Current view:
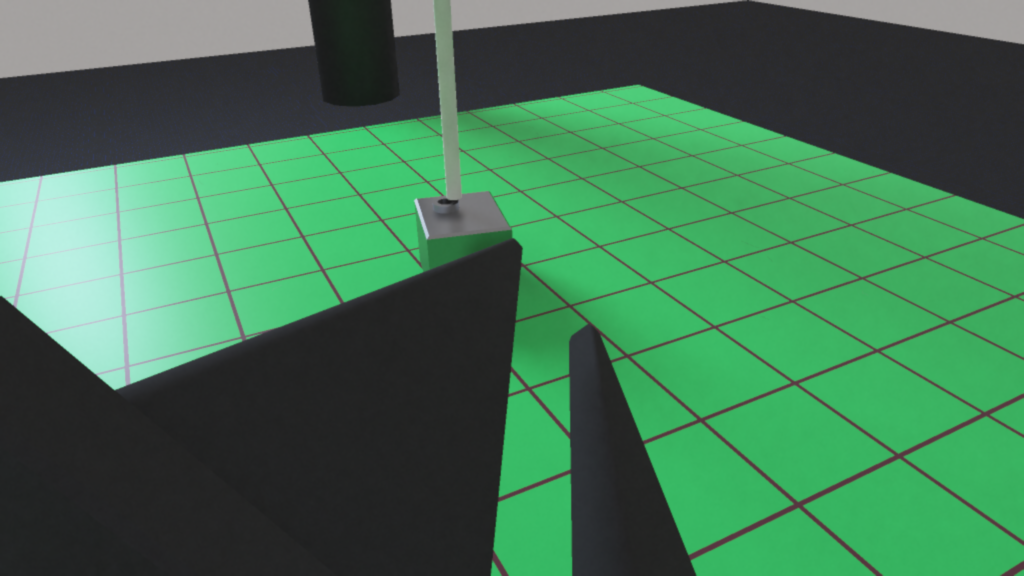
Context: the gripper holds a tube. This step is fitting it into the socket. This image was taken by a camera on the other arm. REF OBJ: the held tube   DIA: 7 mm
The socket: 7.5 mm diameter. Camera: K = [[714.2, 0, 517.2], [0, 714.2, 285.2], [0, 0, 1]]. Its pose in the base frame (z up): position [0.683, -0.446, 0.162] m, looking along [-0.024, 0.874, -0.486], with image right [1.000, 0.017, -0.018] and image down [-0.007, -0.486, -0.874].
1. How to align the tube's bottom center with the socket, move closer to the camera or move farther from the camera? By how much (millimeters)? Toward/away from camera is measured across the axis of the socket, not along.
1 mm closer
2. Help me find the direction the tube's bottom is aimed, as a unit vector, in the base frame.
[0.00, 0.00, -1.00]
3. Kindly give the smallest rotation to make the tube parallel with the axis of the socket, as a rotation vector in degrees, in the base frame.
[0, 0, 0]
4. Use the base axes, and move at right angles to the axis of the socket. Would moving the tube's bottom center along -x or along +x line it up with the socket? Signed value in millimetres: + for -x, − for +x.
4
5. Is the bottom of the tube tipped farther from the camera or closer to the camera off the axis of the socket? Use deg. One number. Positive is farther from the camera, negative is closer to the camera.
0
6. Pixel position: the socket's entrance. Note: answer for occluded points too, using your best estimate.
[445, 201]
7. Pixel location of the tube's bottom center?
[454, 197]
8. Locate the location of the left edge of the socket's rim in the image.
[437, 201]
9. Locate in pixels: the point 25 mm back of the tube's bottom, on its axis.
[450, 144]
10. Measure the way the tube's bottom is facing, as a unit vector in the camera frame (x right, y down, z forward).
[0.02, 0.87, 0.49]
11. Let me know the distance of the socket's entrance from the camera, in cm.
33.3 cm
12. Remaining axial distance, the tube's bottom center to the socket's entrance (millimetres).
1 mm
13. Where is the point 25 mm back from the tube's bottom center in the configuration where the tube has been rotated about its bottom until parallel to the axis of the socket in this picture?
[450, 144]
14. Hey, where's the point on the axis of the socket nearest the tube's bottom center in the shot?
[445, 198]
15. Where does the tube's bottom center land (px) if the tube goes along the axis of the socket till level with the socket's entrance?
[454, 199]
